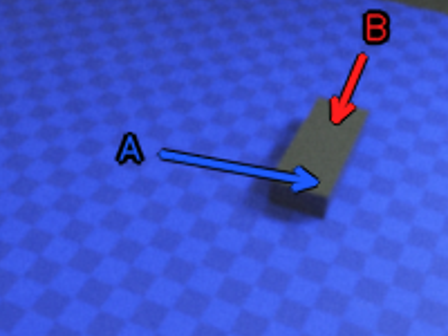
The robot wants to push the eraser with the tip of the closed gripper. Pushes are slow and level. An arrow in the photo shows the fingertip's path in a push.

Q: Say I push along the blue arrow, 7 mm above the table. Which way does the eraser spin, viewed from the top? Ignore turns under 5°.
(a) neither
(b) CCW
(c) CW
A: b
